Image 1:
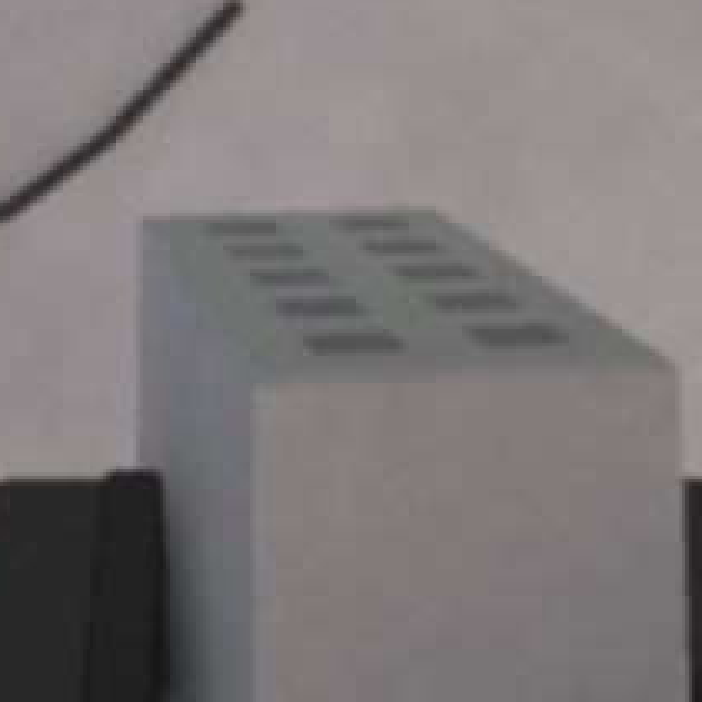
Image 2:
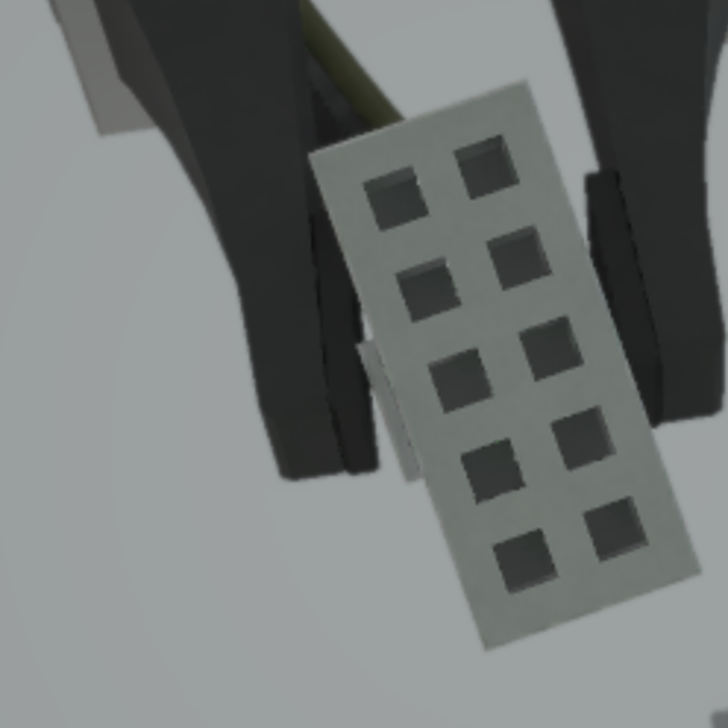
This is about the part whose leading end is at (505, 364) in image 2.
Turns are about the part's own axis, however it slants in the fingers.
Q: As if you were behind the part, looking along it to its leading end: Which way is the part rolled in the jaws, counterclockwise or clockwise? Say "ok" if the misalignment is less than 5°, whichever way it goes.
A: clockwise
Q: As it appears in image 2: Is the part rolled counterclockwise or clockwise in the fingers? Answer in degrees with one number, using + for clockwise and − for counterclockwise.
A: -11
